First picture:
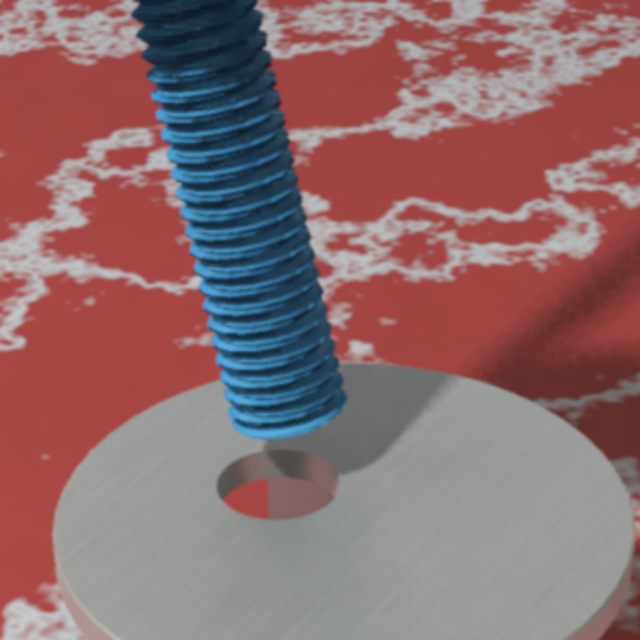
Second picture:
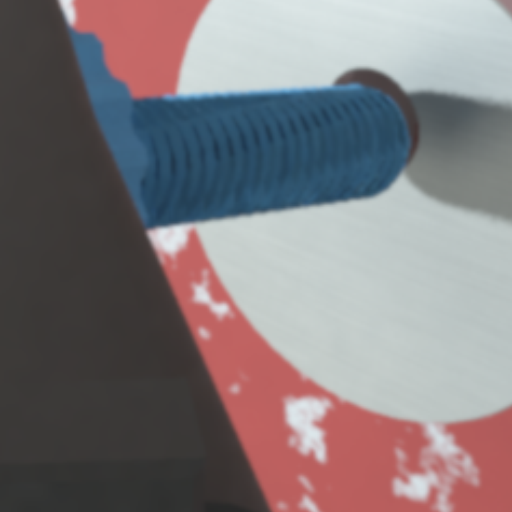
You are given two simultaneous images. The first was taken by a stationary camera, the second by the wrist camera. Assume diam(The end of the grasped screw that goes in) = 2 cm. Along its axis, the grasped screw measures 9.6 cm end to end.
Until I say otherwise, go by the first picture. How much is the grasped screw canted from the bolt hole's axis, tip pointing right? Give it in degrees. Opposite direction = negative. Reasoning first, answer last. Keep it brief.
Tip at (290, 414)
50 mm back along its center line: (223, 126)
If it were straight, that would be at (282, 137)
The difference has a component of 59.8 px left
At about 6.51 px/mm, that's 59.8 / 6.51 = 9.2 mm
Its back end leans asin(9.2 / 50) = 11° that way, so its tip points right
=> 11

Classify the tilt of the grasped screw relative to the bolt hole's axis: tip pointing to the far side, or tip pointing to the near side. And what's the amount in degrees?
Near side, 9°

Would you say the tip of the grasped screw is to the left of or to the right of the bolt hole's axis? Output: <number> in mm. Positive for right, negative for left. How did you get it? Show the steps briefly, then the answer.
Tip at (290, 414), bolt hole at (278, 484)
Gap along the axis ≈ 10.2 mm
Pushed straight in, it lands at (291, 465)
Its miss has a component of 13.6 px right
Scale that way ≈ 5.97 px/mm
Offset = 13.6 / 5.97 = 2.3 mm
=> 2.3

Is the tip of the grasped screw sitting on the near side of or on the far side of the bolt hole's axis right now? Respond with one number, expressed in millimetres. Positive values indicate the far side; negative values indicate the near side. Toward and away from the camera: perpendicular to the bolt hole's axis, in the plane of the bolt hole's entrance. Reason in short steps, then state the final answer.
The first picture: tip at (290, 414), bolt hole at (278, 484)
The second picture: tip at (361, 141), bolt hole at (370, 122)
Let g be the gap along the axis, d the offset away from the first picture's camera, and s the offset to the right in the first picture
s ≈ 2.3 mm
In the first picture it looks 11.4 mm out along the axis: 0.82 g + 0.57 d = 11.4
In the second picture it looks 2.7 mm out along the axis: 0.66 g - 0.75 d + 0.01 s = 2.7
Solving: g = 10.2 mm, d = 5.4 mm
=> 5.4

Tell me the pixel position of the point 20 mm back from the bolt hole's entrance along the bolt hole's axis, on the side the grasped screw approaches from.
(275, 381)

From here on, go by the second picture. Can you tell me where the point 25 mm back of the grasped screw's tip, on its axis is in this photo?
(271, 150)

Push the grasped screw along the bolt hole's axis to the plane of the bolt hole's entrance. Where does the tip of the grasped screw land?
(397, 125)

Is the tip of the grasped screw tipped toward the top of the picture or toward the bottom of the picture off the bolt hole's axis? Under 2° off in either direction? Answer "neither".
Down

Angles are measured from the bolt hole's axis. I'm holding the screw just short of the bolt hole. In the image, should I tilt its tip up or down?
Up
